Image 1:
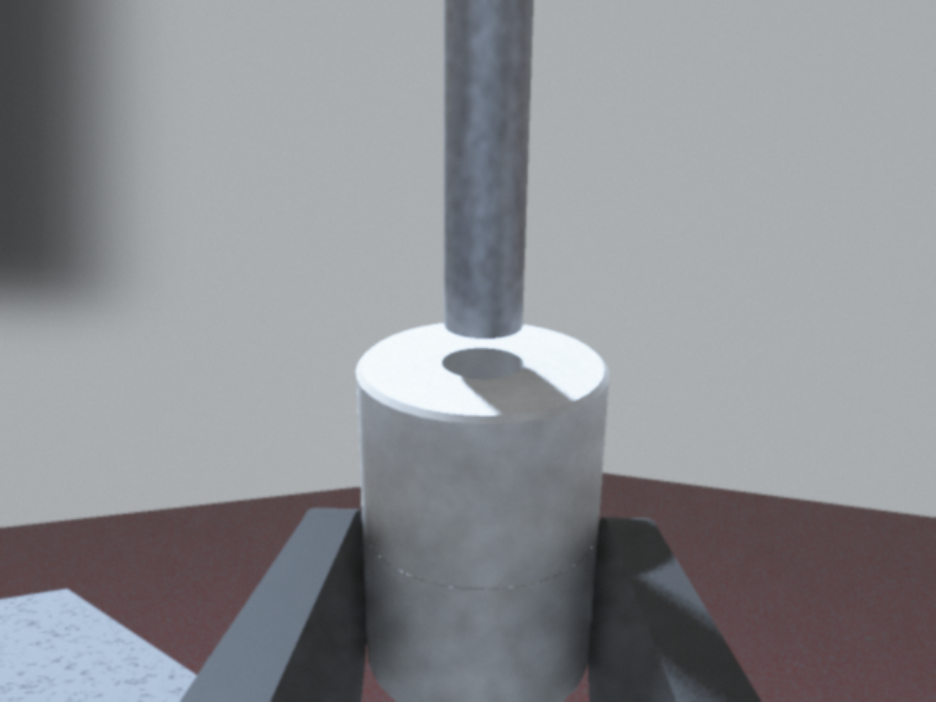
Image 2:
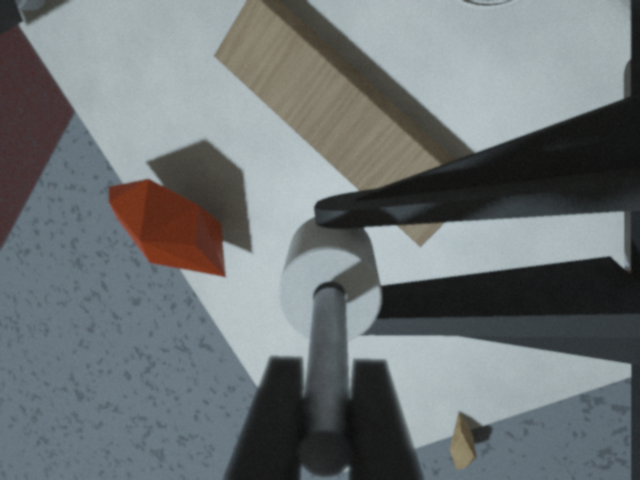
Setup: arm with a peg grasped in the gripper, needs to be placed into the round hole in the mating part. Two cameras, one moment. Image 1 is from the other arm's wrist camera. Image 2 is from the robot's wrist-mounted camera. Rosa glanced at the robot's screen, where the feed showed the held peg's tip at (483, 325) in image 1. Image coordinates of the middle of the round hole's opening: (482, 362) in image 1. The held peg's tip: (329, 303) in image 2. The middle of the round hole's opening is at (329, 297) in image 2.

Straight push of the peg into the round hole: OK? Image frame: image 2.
Yes. It's lined up and straight, so push it straight in.
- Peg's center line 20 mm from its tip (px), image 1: (488, 9)
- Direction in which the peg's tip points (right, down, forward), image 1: [-0.01, 0.93, 0.37]
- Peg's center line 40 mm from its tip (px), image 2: (325, 452)
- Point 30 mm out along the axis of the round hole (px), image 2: (327, 388)
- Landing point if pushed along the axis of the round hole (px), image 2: (329, 297)
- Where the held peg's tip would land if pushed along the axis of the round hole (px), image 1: (482, 362)
